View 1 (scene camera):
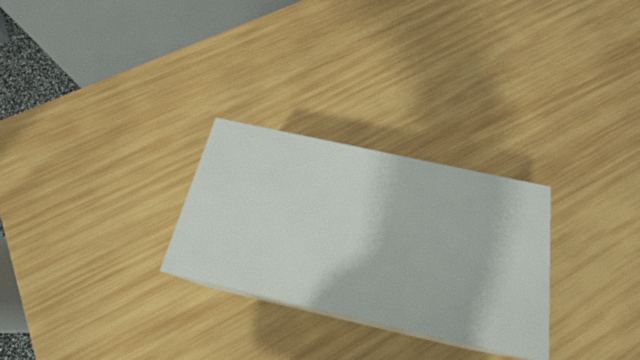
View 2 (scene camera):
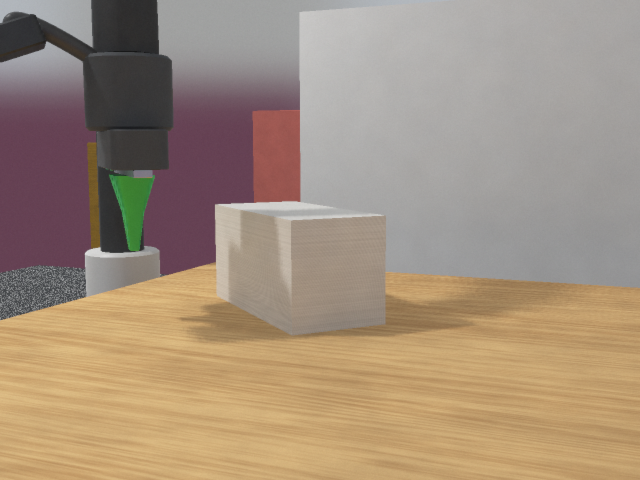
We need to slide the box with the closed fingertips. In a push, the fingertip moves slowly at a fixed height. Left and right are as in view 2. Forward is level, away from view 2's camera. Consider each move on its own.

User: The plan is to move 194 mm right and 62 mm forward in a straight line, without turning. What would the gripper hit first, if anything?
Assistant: The box

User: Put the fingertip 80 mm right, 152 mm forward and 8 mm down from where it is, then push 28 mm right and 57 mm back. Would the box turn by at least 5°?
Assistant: No.

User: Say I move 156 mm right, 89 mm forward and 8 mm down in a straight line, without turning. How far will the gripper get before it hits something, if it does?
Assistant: About 87 mm

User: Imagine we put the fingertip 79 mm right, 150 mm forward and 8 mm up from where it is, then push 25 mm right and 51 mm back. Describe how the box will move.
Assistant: It slides along with almost no turn.

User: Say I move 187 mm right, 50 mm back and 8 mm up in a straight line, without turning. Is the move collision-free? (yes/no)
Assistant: no

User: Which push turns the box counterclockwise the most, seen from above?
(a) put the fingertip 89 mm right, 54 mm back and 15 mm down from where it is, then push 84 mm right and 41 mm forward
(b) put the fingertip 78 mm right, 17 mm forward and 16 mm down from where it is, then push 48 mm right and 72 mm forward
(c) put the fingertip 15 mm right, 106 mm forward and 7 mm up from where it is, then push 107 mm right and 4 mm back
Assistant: (a)
